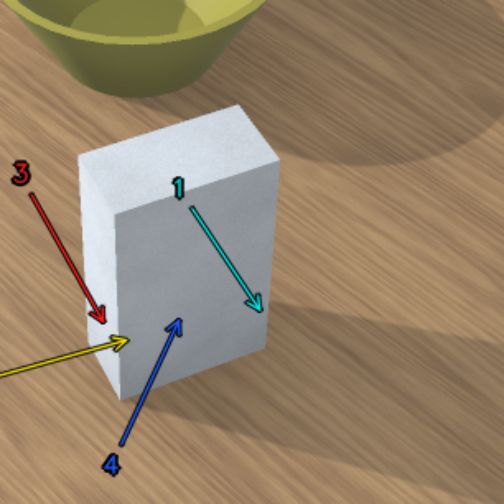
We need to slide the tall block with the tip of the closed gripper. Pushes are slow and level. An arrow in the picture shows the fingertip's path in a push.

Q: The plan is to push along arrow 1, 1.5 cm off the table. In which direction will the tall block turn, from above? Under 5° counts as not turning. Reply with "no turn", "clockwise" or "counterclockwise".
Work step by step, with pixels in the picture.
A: The push goes from (191, 208) to (259, 309).
In the picture, it goes mostly down.
The center of mass is at (177, 257). Projected to the push's height, it's at (176, 309).
The push's line passes right of the center of mass.
Pushing down, right of the center of mass, turns it clockwise.
Answer: clockwise
